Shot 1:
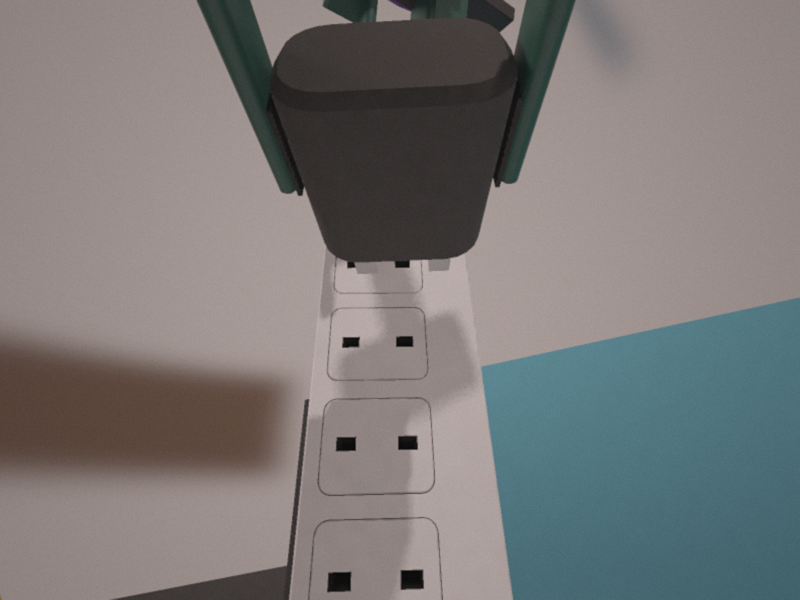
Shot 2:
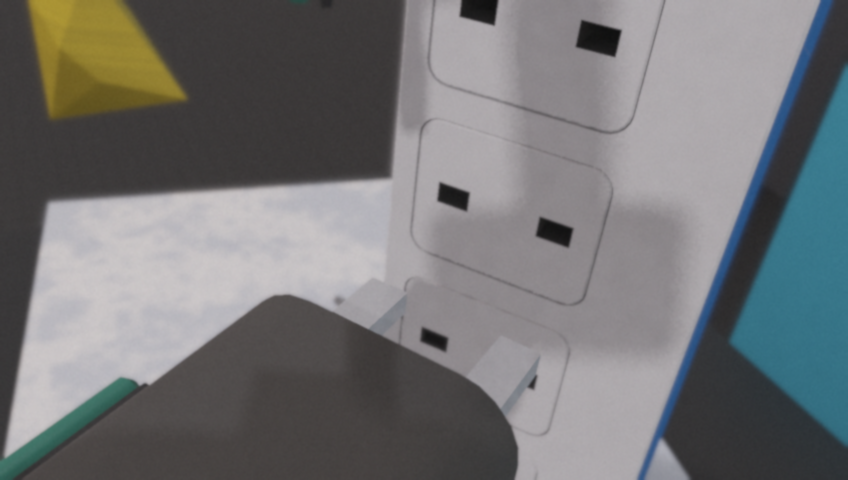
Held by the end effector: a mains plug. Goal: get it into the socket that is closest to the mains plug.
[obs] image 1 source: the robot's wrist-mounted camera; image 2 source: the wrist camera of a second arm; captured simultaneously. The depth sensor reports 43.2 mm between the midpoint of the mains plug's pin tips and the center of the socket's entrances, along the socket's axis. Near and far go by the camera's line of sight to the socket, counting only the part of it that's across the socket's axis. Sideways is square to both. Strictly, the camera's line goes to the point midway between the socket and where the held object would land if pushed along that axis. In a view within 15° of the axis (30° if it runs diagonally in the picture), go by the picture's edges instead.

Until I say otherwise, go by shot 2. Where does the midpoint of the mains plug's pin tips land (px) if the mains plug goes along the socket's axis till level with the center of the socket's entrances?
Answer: (552, 198)

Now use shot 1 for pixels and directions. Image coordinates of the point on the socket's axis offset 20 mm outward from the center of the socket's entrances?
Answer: (376, 320)

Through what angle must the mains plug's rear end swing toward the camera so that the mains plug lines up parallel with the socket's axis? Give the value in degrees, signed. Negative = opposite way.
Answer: 0

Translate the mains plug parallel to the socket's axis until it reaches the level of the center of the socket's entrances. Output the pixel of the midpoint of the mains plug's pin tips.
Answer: (400, 326)

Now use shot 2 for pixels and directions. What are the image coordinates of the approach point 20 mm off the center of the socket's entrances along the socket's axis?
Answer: (459, 262)

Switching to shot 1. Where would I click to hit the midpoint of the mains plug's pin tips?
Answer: (402, 267)

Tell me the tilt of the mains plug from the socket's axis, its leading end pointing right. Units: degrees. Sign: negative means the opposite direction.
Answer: 3

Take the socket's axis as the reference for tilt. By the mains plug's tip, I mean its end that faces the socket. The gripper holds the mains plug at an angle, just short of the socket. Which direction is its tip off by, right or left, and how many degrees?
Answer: Right, 3 degrees

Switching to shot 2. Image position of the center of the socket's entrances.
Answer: (502, 214)

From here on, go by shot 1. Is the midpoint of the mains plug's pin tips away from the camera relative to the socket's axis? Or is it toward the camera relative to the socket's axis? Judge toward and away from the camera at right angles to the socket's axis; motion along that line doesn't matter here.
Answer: Away

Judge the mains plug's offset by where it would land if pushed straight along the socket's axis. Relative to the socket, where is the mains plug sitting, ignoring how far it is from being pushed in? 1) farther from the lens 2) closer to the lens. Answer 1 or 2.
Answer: 1

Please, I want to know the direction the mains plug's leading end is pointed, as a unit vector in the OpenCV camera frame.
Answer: [0.04, 0.49, 0.87]

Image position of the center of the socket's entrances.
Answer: (377, 341)

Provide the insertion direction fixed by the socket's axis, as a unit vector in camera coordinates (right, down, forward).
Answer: [-0.02, 0.49, 0.87]

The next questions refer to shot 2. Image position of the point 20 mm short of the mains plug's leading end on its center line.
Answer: (376, 402)

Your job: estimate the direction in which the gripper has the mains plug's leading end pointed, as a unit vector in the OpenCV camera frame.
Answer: [0.52, -0.44, 0.74]

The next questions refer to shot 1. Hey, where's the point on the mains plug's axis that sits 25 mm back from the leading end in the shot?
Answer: (399, 211)

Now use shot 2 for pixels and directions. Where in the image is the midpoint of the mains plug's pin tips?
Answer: (452, 322)
